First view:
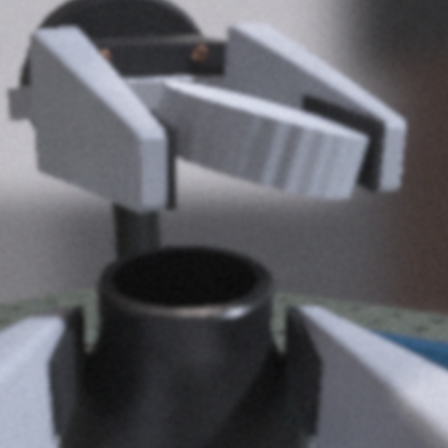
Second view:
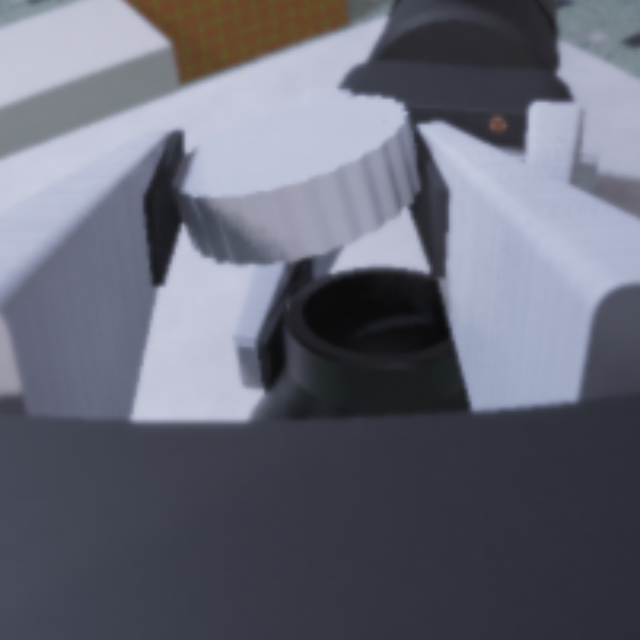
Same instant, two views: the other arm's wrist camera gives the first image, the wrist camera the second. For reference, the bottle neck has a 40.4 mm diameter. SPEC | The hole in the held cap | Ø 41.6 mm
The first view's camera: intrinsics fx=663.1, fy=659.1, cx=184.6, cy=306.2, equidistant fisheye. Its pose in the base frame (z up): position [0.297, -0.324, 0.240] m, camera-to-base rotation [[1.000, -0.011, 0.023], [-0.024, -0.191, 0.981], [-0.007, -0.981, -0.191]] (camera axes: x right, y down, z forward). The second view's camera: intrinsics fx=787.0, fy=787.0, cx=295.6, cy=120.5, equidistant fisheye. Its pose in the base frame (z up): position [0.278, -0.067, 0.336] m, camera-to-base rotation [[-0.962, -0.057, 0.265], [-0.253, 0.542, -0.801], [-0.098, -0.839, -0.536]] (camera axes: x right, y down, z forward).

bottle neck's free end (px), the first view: (185, 276)
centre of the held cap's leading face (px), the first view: (250, 164)
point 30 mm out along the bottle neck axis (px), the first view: (185, 146)
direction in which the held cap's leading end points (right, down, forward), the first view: [-0.24, 0.89, 0.38]
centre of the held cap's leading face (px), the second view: (305, 204)
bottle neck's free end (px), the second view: (383, 310)
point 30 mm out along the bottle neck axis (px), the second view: (386, 173)
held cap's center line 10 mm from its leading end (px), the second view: (290, 156)
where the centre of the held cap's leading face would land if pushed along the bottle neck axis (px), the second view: (307, 315)
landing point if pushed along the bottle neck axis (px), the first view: (246, 266)
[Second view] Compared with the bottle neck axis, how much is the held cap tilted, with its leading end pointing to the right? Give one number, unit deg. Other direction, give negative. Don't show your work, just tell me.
14
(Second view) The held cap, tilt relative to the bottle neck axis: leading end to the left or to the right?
right
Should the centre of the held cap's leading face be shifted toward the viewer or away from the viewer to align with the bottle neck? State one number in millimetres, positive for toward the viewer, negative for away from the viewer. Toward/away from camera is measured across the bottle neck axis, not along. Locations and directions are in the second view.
-2.2
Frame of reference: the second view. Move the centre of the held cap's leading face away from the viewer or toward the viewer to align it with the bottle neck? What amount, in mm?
away, 2.2 mm
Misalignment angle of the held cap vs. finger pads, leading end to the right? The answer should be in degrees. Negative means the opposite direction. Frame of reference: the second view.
14
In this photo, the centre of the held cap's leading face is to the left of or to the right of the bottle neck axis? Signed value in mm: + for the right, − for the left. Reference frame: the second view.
-15.3
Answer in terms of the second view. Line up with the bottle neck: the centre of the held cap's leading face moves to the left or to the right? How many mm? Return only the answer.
right, 15.3 mm
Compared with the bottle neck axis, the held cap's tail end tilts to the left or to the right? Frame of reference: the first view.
right
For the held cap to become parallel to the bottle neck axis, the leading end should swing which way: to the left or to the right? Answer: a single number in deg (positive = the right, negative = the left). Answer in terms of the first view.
14
